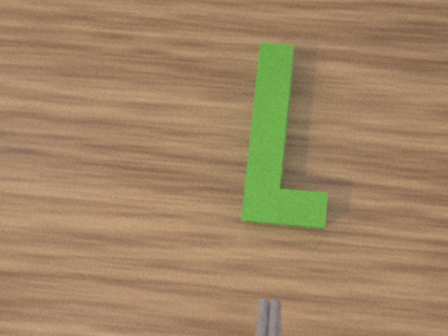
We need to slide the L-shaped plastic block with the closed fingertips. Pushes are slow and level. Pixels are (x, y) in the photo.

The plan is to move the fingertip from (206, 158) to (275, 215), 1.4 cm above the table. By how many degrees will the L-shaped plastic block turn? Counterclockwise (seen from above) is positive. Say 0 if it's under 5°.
18

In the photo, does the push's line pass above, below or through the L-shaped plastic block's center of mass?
Below it

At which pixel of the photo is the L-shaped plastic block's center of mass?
(275, 150)
